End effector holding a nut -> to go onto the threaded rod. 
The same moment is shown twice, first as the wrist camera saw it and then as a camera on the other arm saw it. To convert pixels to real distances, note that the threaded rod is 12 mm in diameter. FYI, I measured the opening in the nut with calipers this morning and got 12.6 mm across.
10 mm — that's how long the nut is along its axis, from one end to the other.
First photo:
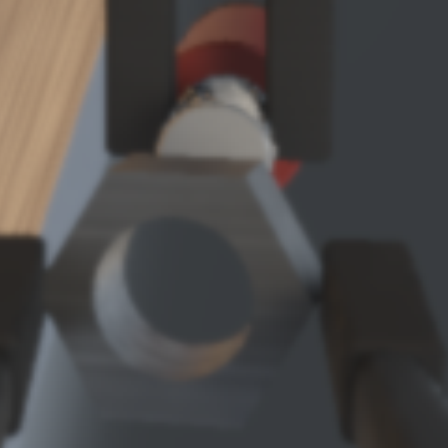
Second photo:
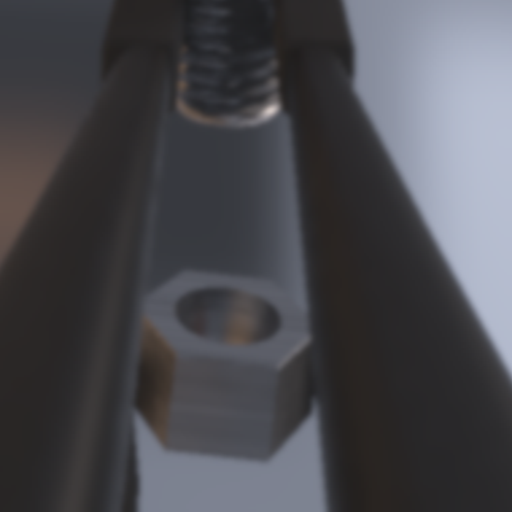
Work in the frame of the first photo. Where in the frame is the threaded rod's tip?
(213, 159)
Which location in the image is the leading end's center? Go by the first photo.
(196, 270)
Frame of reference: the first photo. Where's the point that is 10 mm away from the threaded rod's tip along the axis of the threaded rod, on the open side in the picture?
(207, 178)
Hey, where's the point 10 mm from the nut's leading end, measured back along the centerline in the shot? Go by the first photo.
(173, 297)
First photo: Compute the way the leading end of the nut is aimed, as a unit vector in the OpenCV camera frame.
[0.18, 0.03, 0.98]
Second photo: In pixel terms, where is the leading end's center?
(228, 314)
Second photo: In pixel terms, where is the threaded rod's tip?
(228, 106)
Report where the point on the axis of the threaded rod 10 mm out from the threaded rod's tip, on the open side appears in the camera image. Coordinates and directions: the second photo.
(227, 195)
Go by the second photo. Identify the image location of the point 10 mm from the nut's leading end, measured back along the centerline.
(217, 401)
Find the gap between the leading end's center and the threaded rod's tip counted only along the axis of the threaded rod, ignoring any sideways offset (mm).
26.0 mm
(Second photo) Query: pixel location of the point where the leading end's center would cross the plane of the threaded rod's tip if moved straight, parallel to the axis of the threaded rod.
(230, 91)
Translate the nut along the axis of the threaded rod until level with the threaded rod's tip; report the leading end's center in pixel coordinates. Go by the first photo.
(214, 205)
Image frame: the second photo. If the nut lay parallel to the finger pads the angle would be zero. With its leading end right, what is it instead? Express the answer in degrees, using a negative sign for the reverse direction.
10.4
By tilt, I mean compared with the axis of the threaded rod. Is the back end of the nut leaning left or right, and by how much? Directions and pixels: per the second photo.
Left, 6.1°
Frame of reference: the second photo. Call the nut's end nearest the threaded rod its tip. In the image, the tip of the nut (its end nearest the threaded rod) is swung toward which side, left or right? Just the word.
right
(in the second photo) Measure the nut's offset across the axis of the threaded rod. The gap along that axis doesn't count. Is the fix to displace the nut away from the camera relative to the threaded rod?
No
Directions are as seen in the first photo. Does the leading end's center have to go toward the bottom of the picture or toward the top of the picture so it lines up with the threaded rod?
Up
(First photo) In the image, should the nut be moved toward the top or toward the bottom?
Top
